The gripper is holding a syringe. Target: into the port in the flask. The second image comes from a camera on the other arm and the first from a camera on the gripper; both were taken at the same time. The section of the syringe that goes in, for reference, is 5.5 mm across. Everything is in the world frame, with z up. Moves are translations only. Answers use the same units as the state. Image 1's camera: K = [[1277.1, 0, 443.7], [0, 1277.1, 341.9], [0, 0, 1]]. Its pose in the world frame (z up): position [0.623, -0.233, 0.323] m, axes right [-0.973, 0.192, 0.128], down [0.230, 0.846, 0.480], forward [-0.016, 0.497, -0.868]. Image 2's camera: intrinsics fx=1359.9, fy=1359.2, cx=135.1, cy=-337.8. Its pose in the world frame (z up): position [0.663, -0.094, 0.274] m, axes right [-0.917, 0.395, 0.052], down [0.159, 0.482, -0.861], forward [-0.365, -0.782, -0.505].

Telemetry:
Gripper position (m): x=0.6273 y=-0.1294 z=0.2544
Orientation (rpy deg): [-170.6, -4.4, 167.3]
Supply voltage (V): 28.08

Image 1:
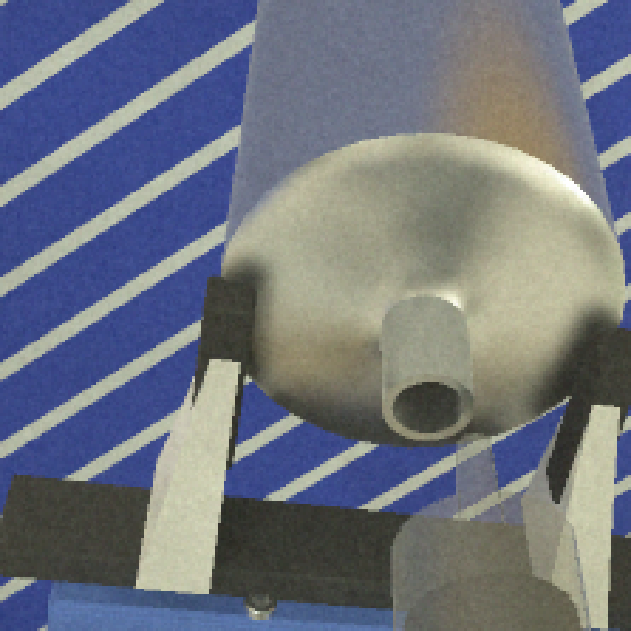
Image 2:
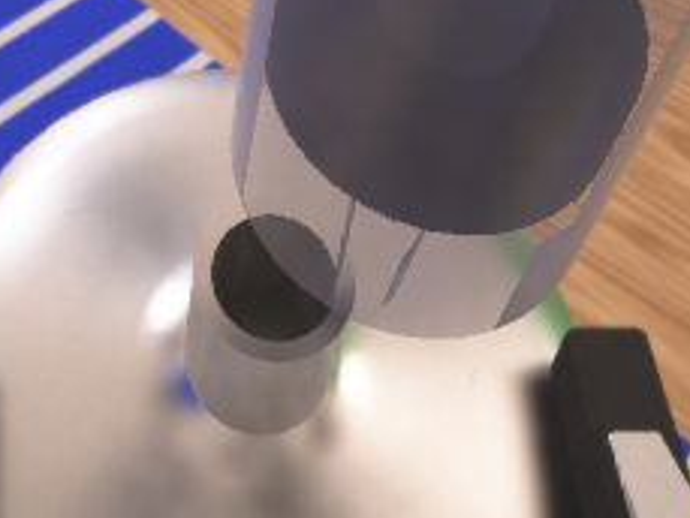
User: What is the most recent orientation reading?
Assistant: [-170.6, -4.4, 167.3]
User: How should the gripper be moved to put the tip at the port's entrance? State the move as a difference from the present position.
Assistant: x=0.0045 y=-0.0046 z=-0.0039
